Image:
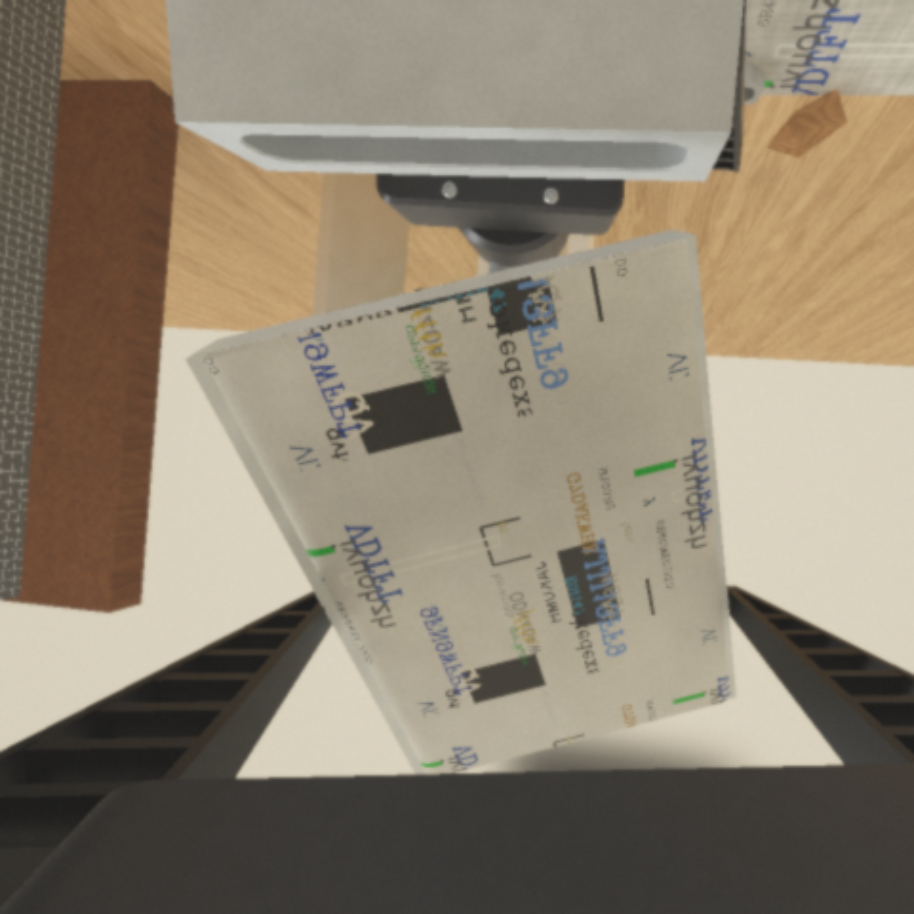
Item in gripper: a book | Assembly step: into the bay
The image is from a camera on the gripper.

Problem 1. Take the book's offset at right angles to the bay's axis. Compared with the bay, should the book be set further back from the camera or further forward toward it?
Further back
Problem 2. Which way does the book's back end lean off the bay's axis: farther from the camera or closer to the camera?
farther
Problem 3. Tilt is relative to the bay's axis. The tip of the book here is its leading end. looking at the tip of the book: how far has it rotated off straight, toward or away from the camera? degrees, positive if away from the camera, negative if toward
-14.8°
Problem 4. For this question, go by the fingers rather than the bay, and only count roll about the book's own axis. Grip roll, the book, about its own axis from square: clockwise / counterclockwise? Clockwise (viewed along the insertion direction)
clockwise
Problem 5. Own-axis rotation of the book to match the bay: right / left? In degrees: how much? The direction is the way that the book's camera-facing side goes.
left, 11.3°
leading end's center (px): (448,289)
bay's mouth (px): (463,154)
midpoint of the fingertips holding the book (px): (540,593)
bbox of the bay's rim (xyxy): [245, 135, 683, 171]
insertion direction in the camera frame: [0.05, -0.98, -0.19]
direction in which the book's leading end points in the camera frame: [-0.20, -0.86, -0.47]
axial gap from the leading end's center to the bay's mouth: 27.7 mm
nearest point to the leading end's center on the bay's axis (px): (461,299)
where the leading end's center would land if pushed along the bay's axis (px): (449,112)
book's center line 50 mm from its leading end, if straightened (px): (446,563)
